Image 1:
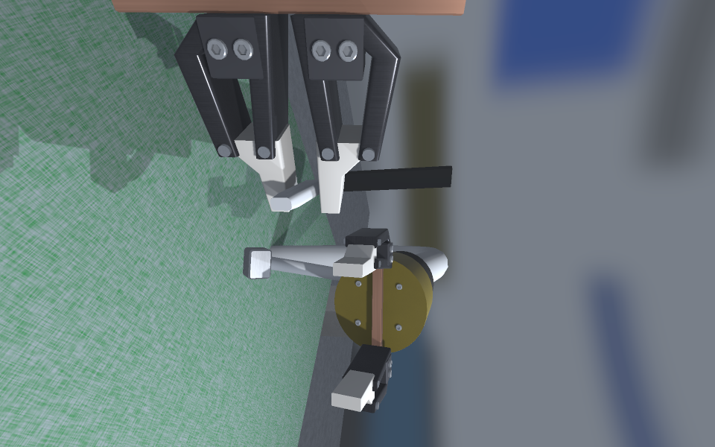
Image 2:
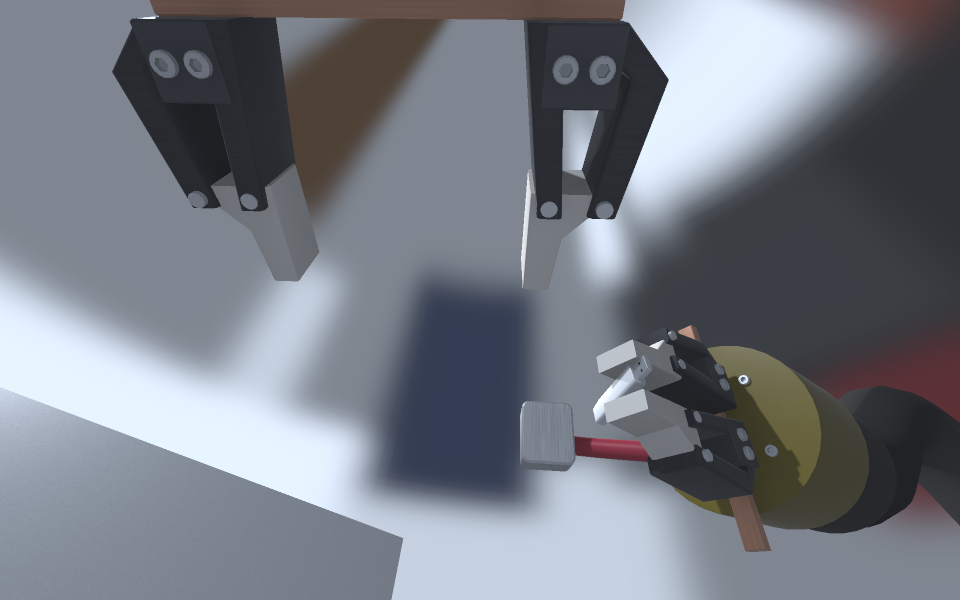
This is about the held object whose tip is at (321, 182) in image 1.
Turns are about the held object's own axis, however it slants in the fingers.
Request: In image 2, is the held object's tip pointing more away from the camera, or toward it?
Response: Toward
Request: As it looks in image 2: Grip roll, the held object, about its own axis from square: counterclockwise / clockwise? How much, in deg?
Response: Clockwise, 6.2°
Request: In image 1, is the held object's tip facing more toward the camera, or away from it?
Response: Away
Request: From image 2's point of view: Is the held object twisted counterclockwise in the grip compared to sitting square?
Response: No
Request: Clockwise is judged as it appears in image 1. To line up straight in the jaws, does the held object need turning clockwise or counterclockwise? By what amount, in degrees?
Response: Clockwise, 6.2°
